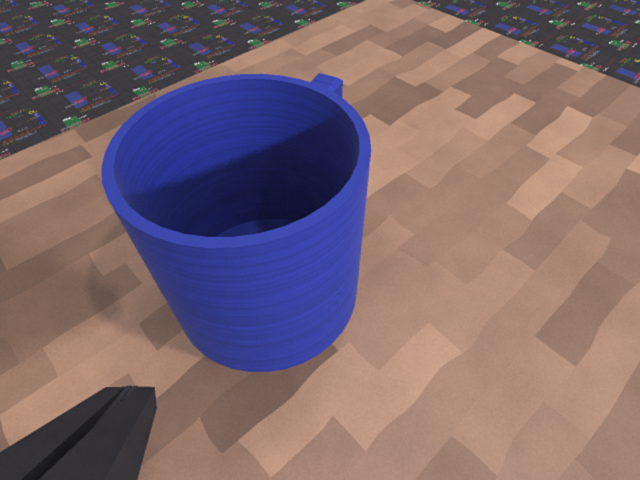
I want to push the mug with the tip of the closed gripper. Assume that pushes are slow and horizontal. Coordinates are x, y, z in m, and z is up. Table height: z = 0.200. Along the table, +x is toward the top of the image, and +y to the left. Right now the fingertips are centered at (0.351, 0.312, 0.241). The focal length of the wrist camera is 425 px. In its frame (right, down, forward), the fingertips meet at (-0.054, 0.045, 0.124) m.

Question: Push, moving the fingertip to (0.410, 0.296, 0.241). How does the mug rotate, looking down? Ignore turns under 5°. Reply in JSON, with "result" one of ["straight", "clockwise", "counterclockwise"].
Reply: {"result": "clockwise"}

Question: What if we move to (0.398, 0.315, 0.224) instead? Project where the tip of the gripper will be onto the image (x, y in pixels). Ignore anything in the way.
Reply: (173, 290)
